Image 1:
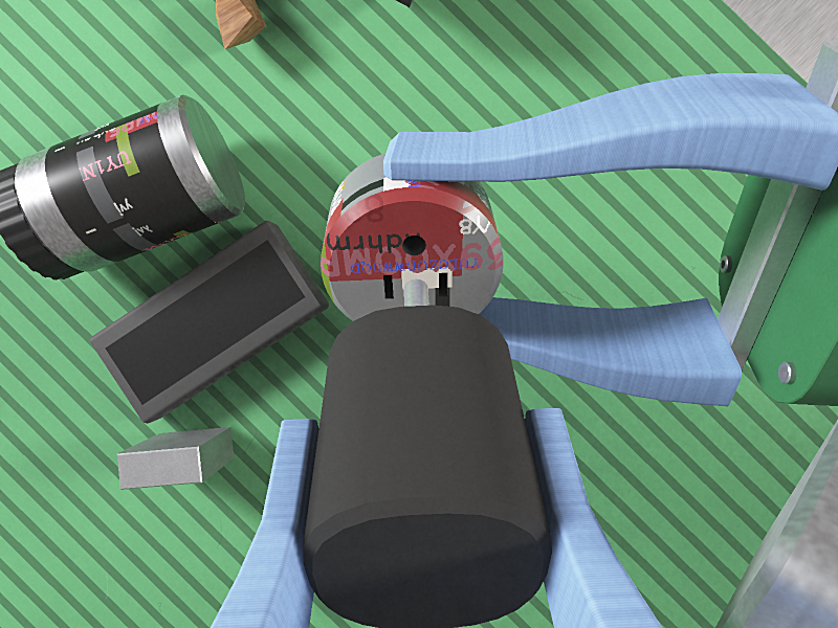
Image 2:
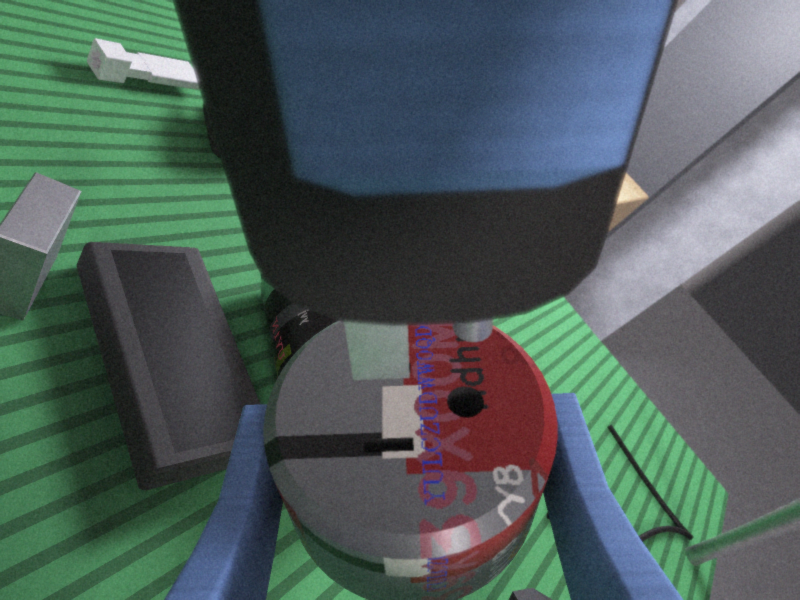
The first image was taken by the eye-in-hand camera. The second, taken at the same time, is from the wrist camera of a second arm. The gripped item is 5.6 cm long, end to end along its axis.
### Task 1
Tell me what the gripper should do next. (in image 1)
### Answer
It's lined up and straight, so slide it straight in.
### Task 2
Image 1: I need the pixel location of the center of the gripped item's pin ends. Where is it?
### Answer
[417, 310]
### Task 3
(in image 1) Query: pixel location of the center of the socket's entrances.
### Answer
[415, 267]
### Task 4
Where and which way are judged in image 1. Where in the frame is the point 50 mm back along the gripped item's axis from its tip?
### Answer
[426, 537]
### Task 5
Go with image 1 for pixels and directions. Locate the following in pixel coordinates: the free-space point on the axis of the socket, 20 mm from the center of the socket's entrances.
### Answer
[417, 324]
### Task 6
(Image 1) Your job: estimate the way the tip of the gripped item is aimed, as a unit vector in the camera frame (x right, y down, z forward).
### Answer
[-0.03, -0.63, 0.78]
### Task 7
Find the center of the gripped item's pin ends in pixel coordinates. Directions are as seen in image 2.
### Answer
[423, 331]
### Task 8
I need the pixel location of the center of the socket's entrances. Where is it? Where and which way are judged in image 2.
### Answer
[424, 403]
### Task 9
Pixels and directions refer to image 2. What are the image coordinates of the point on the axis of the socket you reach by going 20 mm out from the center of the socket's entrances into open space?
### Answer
[423, 306]
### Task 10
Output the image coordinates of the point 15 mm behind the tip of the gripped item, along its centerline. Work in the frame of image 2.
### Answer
[423, 235]
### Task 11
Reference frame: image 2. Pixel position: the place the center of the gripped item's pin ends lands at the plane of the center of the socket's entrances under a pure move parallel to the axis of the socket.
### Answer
[424, 403]
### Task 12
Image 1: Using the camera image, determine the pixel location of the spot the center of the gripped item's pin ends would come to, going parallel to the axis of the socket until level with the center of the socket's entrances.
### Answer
[415, 267]
